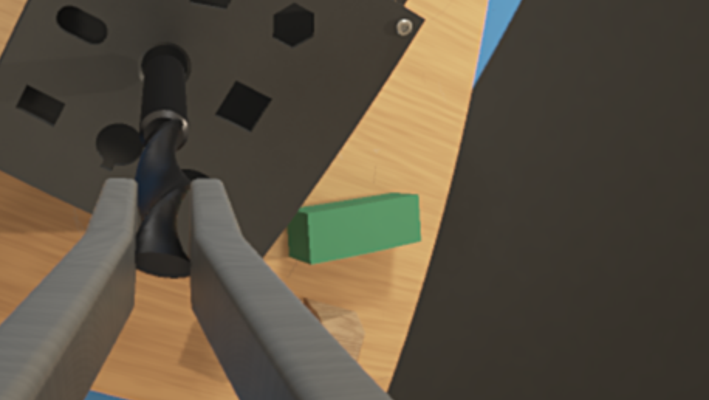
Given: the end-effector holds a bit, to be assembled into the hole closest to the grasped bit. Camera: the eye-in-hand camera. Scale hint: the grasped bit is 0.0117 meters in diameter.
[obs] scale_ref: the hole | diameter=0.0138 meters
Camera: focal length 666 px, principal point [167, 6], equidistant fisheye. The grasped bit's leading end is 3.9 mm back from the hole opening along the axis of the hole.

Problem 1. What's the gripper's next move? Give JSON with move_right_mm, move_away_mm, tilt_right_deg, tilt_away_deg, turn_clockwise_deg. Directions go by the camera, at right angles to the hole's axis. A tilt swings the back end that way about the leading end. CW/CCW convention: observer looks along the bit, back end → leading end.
{"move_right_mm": 0.0, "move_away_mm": 0.0, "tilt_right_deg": 0, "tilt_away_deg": 0, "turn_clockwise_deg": 0}
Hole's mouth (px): [164, 67]
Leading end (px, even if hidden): [164, 72]
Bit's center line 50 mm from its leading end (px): [163, 154]
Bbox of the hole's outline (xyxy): [141, 45, 187, 88]
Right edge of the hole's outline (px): [187, 67]
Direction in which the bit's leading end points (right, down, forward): [0.00, -0.27, 0.96]
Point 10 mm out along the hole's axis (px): [164, 80]
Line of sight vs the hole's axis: 21°
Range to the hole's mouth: 19.7 cm
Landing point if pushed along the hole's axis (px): [164, 67]
